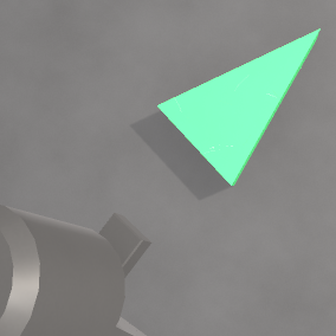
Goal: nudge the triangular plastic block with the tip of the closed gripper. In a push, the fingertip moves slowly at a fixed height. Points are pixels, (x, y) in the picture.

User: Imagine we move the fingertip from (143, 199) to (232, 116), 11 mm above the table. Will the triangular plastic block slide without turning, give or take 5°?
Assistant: Yes.
